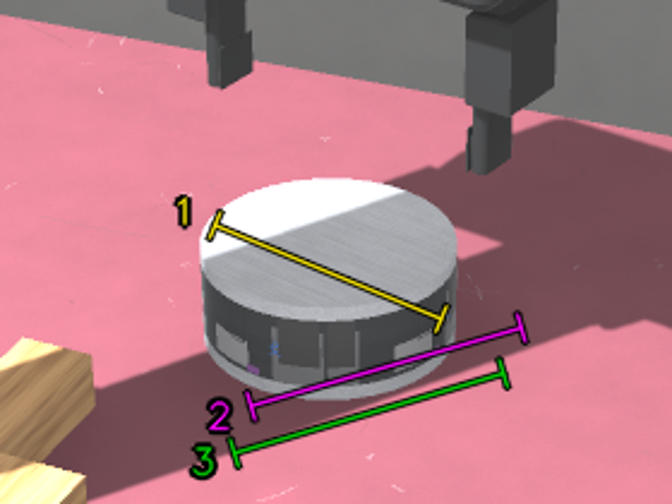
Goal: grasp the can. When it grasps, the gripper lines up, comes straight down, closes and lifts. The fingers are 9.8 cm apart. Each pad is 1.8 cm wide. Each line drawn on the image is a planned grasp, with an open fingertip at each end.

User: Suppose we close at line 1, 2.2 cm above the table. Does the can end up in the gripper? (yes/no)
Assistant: yes
